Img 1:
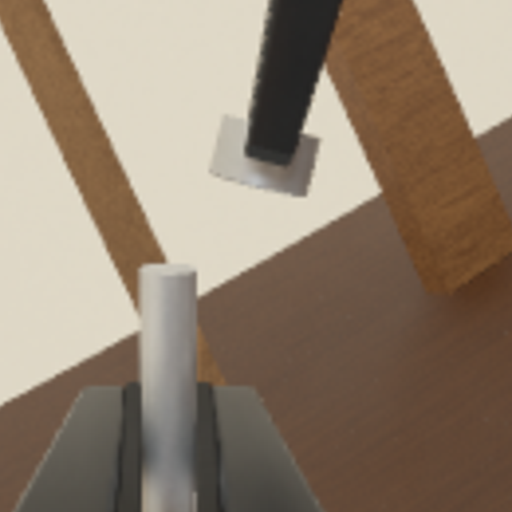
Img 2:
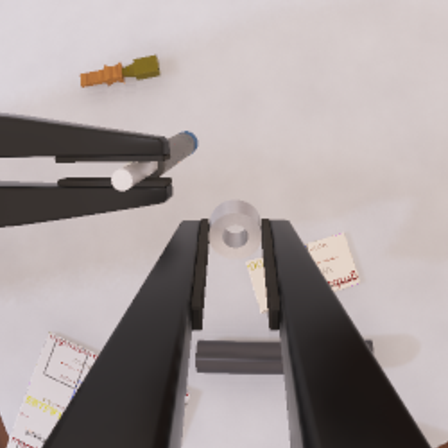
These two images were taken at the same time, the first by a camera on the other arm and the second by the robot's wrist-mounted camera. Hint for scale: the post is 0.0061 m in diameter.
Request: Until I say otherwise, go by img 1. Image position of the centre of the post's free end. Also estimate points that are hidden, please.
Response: (168, 268)
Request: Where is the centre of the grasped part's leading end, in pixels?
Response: (257, 185)
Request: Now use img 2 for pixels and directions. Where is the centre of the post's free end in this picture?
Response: (121, 180)
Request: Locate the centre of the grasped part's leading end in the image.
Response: (235, 222)
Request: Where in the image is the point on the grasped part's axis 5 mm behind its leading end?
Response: (235, 231)
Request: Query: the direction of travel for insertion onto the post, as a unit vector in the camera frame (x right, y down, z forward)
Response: [0.10, -0.02, 1.00]
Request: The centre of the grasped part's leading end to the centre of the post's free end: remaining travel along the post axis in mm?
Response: 5 mm
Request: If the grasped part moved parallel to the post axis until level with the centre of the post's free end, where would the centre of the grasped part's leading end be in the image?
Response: (236, 218)
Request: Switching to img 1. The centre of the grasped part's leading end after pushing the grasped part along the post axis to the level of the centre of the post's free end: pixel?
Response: (257, 219)
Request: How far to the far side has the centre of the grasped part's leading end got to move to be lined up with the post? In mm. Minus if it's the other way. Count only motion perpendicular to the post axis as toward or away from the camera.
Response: -32
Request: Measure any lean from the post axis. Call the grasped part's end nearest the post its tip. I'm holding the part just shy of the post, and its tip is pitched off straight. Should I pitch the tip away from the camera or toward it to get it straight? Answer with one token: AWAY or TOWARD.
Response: AWAY
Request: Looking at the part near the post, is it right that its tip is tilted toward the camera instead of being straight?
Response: Yes
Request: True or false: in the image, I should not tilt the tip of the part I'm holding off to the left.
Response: True
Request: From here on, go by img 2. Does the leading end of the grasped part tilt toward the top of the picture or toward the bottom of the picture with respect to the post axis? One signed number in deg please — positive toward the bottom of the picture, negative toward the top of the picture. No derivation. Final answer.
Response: -13
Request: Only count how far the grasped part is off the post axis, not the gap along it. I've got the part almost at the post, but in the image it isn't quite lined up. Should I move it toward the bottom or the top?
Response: top
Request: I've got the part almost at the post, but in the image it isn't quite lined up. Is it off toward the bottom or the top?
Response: bottom
